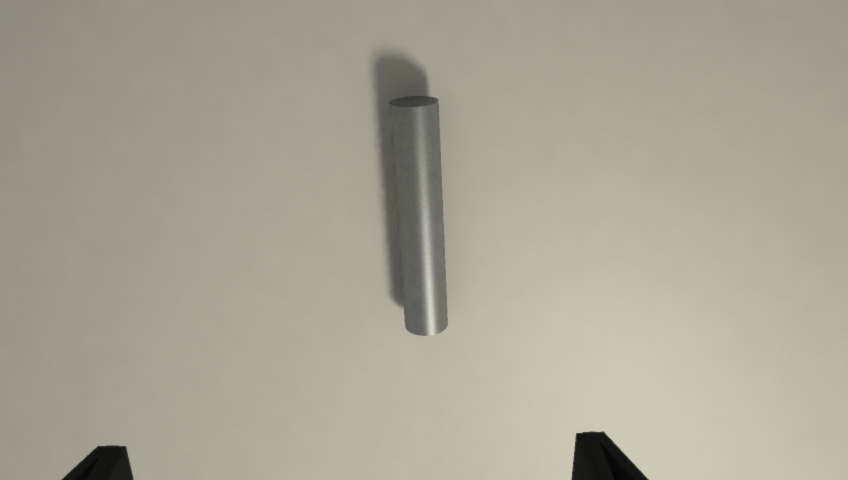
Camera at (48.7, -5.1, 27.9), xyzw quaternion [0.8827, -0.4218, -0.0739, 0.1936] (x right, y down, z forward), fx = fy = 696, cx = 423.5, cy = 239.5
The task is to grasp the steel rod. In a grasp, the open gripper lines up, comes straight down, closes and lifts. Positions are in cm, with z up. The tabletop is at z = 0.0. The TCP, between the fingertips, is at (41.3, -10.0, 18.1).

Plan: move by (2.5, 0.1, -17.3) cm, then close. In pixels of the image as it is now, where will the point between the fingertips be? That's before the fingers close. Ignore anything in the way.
(415, 121)

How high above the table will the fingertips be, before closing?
0.8 cm

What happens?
It's held firmly, and lifts cleanly.

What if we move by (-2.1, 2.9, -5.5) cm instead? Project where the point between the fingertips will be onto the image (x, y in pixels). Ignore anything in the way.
(223, 307)

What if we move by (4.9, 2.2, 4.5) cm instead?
(455, 374)

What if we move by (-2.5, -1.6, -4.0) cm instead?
(355, 449)

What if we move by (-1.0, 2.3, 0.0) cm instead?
(214, 442)

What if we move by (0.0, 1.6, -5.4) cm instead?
(313, 281)
